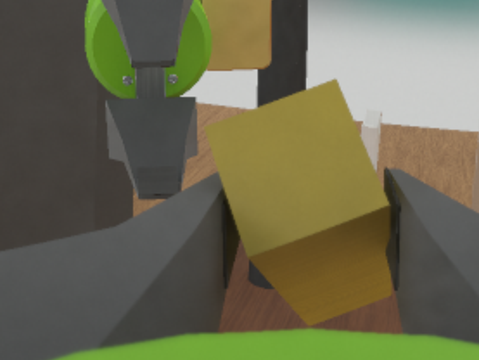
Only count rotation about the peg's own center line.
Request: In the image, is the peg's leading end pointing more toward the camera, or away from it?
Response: Away

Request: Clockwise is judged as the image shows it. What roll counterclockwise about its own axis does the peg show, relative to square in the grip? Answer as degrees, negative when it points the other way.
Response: 20
